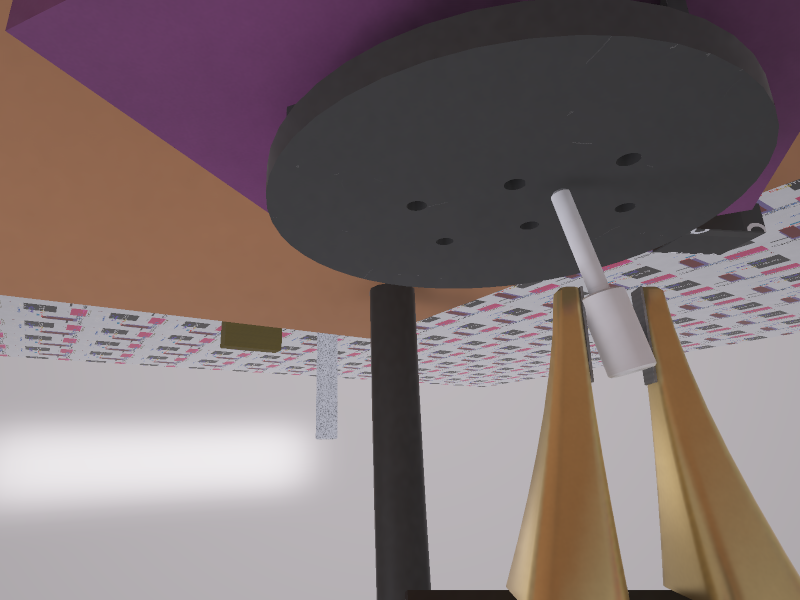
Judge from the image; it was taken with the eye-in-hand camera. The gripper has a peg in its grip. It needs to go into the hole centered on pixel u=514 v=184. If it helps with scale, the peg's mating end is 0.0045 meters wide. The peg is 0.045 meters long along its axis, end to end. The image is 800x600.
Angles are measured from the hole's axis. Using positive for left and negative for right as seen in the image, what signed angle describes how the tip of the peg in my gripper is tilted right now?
12.5°
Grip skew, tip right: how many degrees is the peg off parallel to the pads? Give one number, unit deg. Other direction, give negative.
-14.7
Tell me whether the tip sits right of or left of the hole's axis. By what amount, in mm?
10 mm right
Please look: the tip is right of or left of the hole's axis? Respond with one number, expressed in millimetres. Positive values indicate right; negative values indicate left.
10
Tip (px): (559, 191)
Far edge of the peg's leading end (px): (559, 194)
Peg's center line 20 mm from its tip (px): (589, 267)
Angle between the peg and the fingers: 14.7 degrees
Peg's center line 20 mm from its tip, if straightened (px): (570, 270)
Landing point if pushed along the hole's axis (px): (557, 182)
